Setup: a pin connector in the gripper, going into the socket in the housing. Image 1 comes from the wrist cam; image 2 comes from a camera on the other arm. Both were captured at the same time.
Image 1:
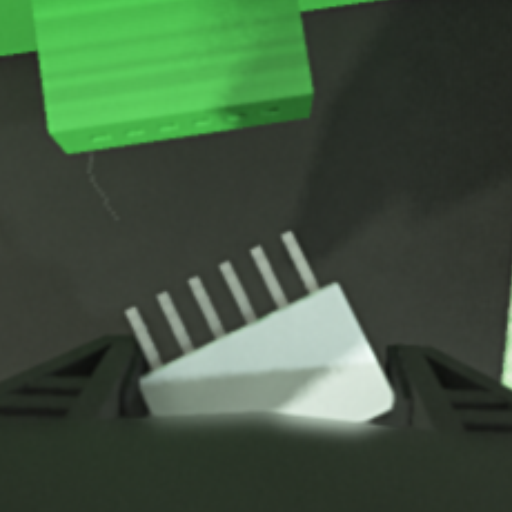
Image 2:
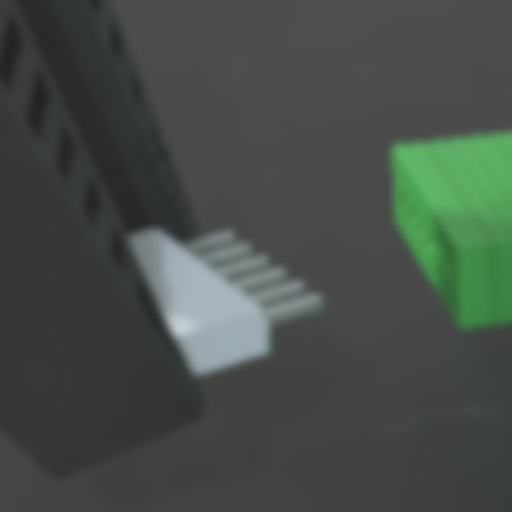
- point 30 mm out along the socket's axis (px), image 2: (116, 272)
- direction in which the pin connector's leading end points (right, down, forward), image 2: [0.78, -0.31, 0.54]
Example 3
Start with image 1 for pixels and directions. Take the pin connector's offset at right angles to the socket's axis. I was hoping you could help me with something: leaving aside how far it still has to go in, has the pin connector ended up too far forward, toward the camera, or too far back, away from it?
back
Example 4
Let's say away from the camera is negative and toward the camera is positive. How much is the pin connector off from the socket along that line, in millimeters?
-1.7 mm
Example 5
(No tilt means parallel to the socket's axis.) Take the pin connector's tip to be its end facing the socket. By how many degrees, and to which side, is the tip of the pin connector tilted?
17° to the left
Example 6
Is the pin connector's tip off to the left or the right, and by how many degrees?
The left, 17°
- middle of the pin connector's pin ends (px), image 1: (208, 271)
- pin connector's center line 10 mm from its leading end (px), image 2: (181, 297)
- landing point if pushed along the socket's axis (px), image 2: (426, 250)
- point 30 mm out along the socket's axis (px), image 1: (229, 419)
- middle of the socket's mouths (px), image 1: (185, 124)
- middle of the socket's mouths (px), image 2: (425, 234)
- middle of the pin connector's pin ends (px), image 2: (275, 269)
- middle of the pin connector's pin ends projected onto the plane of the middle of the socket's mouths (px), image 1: (187, 129)
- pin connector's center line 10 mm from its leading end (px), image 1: (251, 360)
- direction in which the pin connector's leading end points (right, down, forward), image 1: [-0.44, -0.90, 0.08]
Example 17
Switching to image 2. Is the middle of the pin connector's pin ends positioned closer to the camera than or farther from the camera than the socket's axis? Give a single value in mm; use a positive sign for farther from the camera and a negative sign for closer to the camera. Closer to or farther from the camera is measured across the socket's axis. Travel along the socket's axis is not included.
0.6
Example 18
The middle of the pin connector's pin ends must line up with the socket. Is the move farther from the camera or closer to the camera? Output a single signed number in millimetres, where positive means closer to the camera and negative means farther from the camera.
0.6
